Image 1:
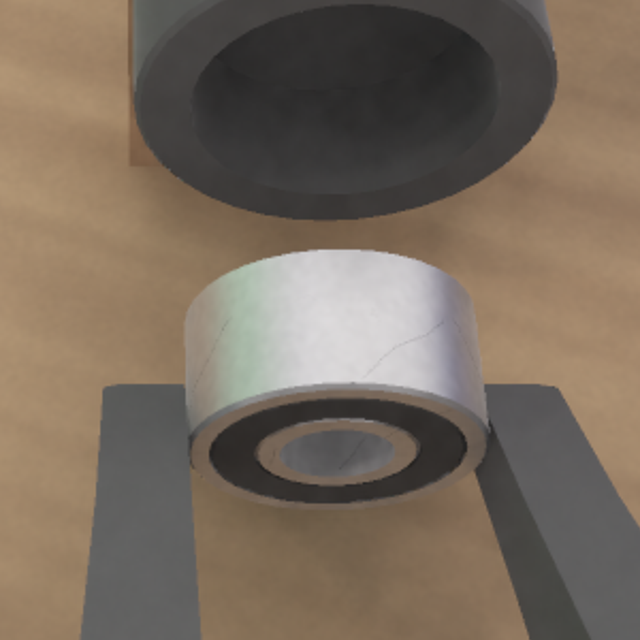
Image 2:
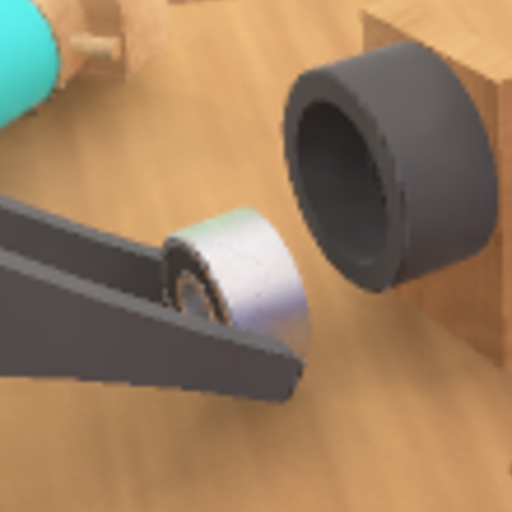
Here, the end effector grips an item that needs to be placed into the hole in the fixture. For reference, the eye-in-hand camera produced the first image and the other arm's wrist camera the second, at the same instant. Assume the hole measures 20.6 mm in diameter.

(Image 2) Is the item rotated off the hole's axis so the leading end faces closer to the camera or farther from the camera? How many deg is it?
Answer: closer, 2 degrees
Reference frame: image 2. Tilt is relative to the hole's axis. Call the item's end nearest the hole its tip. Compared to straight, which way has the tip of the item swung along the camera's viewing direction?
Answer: Toward the camera
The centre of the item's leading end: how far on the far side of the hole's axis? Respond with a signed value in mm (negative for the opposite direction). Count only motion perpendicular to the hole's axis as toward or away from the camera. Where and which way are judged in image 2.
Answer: +6.3
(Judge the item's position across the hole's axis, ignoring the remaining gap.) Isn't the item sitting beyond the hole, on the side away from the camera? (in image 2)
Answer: Yes
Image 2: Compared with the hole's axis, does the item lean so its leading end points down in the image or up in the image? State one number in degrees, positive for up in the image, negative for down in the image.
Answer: +1
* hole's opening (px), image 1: (344, 106)
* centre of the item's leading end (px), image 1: (328, 323)
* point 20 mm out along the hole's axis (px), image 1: (369, 371)
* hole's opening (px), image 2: (340, 182)
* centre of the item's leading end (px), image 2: (268, 284)
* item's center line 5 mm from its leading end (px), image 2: (232, 299)
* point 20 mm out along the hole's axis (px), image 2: (192, 233)
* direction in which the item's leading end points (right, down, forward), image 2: [0.82, -0.30, 0.49]
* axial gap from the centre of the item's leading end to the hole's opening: 10.4 mm
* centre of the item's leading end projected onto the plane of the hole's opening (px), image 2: (342, 257)
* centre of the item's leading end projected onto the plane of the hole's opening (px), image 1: (318, 197)
